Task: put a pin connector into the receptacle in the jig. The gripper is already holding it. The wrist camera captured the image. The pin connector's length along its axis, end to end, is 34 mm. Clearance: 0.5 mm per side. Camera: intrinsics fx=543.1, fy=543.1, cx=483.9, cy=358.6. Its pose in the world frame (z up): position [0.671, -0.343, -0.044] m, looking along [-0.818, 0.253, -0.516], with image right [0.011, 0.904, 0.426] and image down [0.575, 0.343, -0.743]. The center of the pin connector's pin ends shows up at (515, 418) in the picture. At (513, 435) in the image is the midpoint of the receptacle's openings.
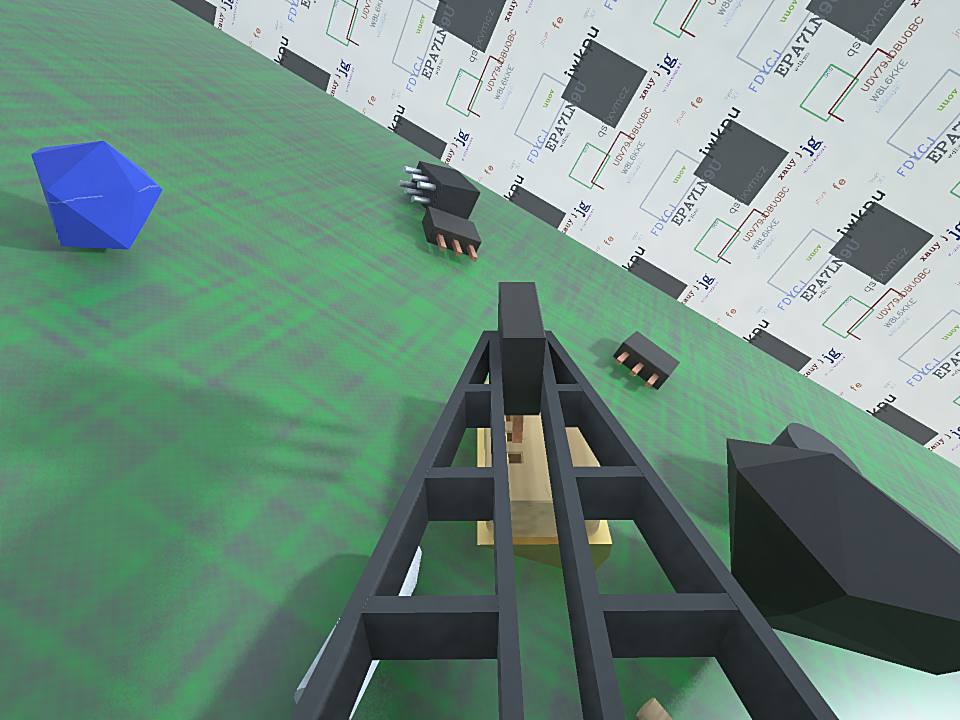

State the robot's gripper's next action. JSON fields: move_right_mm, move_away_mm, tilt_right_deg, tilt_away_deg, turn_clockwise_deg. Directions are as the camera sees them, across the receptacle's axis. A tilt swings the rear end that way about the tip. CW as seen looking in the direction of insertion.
{"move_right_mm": -0.3, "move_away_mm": -0.2, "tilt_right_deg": 0, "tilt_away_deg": 0, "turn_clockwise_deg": 0}

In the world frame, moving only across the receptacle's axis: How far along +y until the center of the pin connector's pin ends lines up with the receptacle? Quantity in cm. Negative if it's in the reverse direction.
-0.03

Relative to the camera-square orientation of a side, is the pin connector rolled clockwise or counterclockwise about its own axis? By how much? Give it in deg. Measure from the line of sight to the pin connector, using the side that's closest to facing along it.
counterclockwise, 5°

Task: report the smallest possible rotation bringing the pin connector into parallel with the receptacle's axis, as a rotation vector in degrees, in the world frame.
[0, 0, 0]

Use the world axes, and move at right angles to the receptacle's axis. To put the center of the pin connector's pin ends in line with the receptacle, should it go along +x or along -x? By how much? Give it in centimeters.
+x, 0.02 cm

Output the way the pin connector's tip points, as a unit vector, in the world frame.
[0.00, 0.42, -0.91]

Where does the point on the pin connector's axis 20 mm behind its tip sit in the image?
(518, 355)

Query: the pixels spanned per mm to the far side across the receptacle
2.6

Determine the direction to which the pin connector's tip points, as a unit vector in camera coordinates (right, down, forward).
[0.00, 0.82, 0.58]

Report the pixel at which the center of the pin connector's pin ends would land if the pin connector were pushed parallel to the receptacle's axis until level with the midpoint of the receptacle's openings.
(514, 435)

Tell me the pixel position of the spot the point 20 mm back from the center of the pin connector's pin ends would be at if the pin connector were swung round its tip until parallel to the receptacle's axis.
(518, 355)
